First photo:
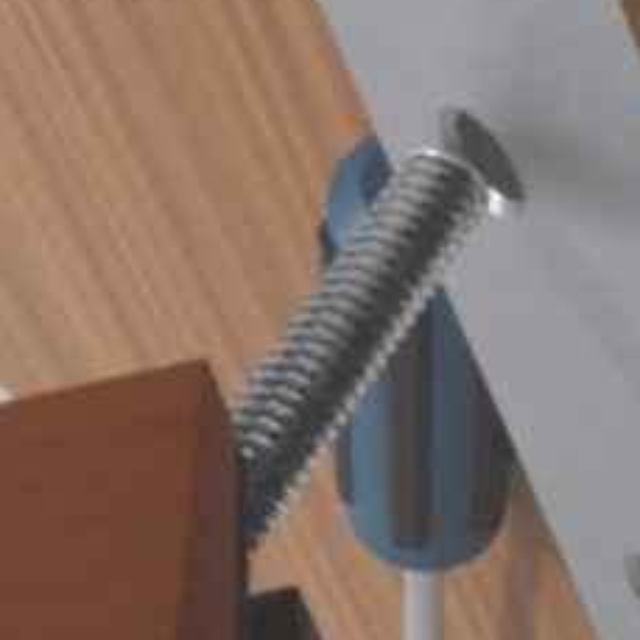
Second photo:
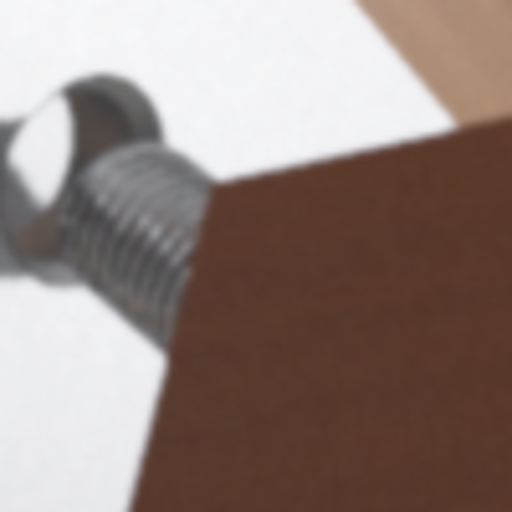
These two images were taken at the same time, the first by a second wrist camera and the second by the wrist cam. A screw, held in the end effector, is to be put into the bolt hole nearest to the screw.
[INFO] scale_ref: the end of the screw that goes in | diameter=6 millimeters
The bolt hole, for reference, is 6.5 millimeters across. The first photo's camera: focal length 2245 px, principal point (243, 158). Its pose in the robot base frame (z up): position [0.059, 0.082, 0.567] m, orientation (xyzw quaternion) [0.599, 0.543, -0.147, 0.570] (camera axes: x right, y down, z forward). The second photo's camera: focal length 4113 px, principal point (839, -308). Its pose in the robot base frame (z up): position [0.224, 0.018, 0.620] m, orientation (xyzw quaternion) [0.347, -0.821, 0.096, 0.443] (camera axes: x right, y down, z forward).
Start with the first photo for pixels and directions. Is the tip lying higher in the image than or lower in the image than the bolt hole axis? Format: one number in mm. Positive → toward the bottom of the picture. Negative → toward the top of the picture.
0
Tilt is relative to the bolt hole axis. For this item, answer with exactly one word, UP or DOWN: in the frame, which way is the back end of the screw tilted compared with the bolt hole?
DOWN
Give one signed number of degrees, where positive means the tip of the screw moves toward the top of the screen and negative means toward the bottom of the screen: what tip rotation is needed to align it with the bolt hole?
-19
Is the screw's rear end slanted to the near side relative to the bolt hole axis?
Yes
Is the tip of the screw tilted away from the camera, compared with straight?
Yes
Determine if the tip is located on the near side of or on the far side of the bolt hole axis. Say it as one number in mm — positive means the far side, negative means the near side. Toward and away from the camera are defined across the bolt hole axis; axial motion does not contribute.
-1
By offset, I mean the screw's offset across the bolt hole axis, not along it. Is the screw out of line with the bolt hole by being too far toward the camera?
Yes
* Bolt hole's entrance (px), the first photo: (480, 163)
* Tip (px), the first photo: (451, 178)
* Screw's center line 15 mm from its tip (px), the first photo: (319, 370)
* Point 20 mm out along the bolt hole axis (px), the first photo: (215, 344)
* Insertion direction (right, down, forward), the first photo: [0.80, -0.52, 0.31]
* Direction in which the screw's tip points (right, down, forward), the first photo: [0.54, -0.72, 0.43]
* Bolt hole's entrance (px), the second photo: (85, 181)
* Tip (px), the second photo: (132, 218)
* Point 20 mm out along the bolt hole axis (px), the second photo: (499, 314)
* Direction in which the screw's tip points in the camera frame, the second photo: [-0.54, -0.21, 0.82]
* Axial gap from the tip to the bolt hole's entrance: 2 mm
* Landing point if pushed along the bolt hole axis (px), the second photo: (86, 203)
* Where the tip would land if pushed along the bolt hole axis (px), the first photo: (482, 156)
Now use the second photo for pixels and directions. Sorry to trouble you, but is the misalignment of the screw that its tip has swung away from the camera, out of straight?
Yes
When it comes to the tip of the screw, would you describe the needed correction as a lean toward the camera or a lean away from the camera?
Toward
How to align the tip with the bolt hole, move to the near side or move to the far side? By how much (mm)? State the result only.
0 mm
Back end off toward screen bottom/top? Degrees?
Toward screen bottom, 10°
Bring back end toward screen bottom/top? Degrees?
Toward screen top, 10°
